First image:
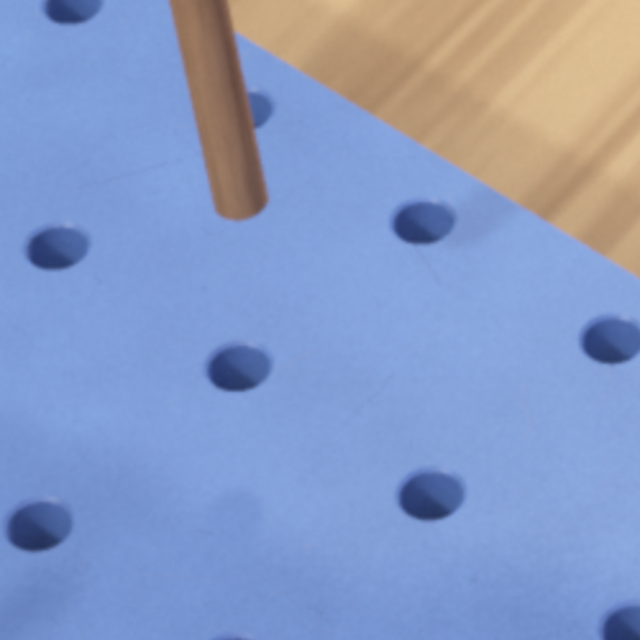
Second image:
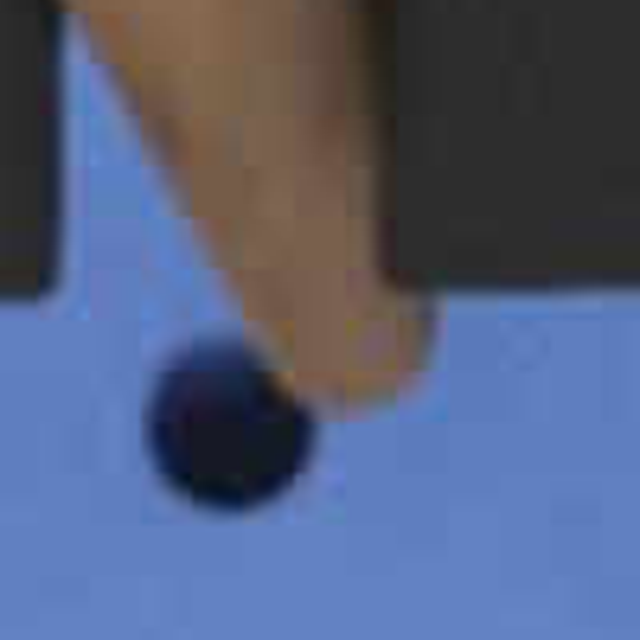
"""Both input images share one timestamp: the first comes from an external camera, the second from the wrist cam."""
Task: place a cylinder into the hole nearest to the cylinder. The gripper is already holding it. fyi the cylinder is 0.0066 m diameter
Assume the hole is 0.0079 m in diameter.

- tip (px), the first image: (242, 206)
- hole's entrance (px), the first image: (238, 366)
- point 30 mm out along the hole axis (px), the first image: (216, 197)
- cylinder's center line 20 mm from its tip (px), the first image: (215, 79)
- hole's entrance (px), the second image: (232, 423)
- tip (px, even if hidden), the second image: (348, 325)
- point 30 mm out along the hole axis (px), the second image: (234, 324)
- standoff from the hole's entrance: 30.9 mm
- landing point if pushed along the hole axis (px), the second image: (323, 427)
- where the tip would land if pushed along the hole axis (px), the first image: (264, 380)
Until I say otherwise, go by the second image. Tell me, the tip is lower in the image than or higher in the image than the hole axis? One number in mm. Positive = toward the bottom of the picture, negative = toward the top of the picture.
0.2
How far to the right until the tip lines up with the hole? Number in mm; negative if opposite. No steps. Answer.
-4.2
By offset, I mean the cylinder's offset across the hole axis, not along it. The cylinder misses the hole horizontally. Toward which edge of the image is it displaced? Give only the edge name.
right
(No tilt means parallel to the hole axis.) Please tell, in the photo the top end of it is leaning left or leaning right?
left
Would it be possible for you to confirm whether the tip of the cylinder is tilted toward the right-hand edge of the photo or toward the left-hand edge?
It is tilted toward the right-hand edge.
